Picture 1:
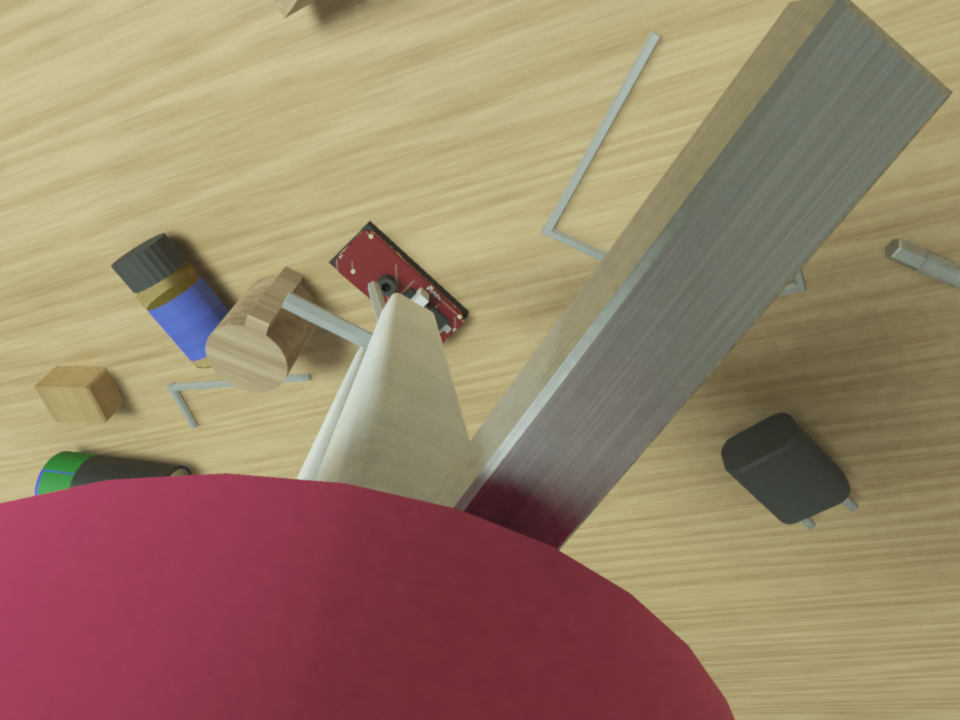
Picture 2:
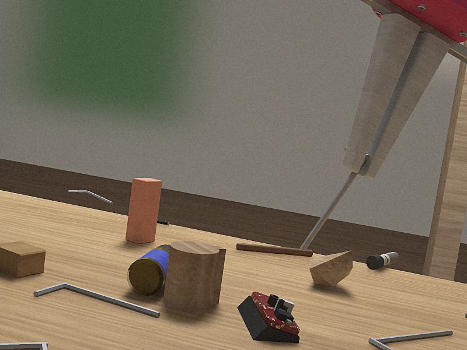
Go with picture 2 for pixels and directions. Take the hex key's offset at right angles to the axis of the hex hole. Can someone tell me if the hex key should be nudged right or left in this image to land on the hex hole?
It should be nudged left.

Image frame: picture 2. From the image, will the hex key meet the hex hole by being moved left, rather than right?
Yes

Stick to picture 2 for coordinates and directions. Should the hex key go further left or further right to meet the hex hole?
left

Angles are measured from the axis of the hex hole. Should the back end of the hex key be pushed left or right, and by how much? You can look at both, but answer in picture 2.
Left, 11°

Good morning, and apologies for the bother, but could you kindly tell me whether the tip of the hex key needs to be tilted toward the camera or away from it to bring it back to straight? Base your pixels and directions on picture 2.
Away

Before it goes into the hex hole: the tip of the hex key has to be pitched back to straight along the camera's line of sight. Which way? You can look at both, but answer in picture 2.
Away from the lens

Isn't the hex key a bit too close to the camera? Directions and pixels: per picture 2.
No

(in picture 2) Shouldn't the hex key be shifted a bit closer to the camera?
Yes
